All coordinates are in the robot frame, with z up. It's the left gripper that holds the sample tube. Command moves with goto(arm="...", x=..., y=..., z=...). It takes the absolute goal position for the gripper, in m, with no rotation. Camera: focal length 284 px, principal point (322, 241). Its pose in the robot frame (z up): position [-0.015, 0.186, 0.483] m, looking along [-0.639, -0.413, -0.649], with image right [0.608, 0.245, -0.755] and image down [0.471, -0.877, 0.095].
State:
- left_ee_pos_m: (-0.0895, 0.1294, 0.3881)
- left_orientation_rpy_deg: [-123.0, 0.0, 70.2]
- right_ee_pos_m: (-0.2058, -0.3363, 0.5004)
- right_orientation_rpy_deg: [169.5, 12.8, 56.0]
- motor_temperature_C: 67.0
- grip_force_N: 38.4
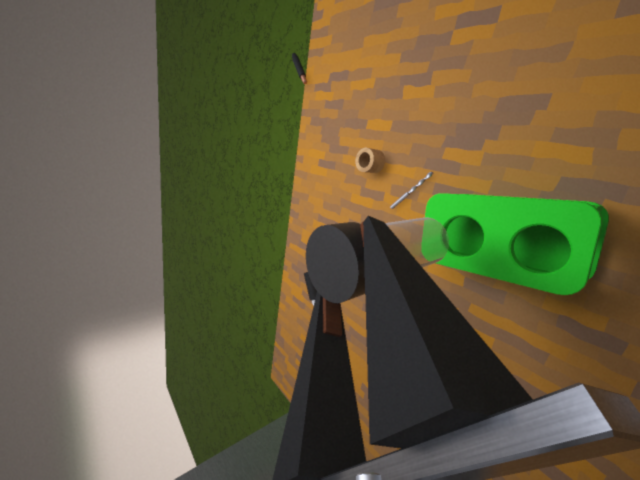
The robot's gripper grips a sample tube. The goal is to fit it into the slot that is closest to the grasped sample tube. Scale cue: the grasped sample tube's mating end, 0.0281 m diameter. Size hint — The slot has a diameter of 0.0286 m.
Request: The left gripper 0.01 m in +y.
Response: goto(arm="left", x=-0.0895, y=0.1394, z=0.3881)
